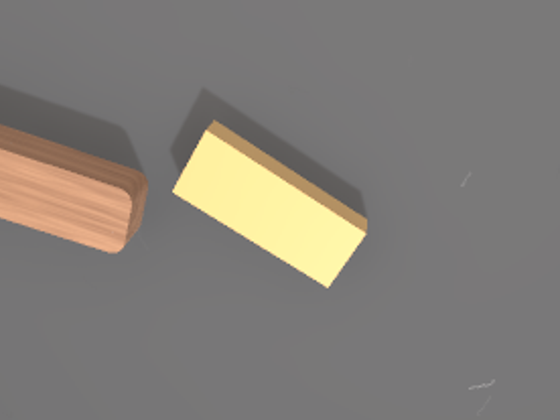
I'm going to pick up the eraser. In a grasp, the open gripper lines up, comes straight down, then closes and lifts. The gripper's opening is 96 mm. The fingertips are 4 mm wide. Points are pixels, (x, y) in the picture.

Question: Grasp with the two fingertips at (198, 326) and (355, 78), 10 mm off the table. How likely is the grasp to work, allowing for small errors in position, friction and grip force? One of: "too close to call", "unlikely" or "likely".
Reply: too close to call
